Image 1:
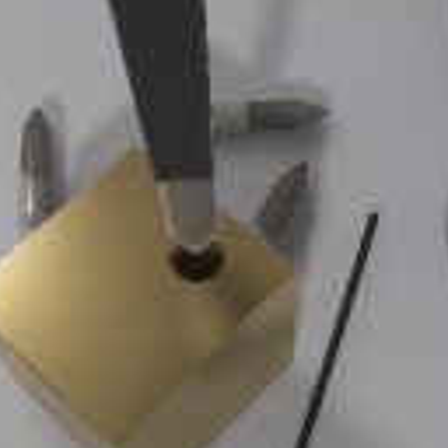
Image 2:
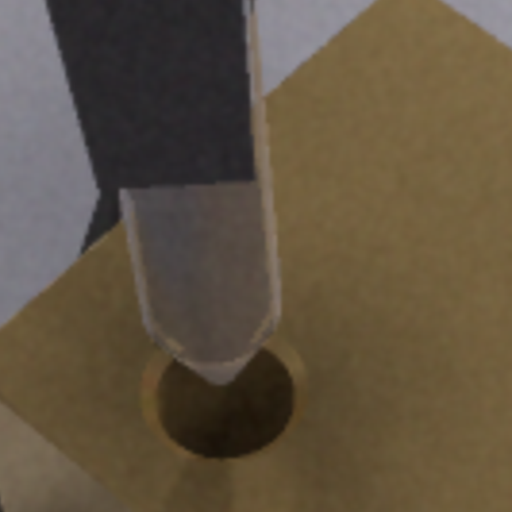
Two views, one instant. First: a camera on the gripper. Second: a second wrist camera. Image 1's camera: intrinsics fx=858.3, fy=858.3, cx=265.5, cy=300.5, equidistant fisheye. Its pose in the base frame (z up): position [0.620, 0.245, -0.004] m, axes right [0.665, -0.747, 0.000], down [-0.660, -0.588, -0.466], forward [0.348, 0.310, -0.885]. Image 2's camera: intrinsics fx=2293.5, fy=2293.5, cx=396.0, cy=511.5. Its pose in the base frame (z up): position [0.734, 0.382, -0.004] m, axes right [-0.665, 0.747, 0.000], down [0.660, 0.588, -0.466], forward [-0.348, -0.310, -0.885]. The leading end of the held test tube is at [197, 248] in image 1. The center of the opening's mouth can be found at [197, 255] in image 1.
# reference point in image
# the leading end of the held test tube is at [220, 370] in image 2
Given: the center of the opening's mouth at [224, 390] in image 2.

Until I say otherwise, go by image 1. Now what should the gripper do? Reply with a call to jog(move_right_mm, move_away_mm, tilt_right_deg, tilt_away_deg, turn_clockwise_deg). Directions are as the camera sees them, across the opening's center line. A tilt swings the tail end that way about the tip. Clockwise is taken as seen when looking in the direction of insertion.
jog(-0.1, 0.0, 0, 0, 0)
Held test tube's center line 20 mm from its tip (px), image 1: [189, 189]
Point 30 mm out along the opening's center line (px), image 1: [185, 166]
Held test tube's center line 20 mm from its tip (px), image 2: [198, 212]
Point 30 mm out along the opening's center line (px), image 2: [192, 147]
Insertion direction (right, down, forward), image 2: [0.00, 0.47, 0.88]
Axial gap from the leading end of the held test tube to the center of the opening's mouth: 3.0 mm
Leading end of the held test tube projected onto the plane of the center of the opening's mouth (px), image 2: [223, 390]
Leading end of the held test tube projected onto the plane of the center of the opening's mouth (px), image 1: [198, 255]
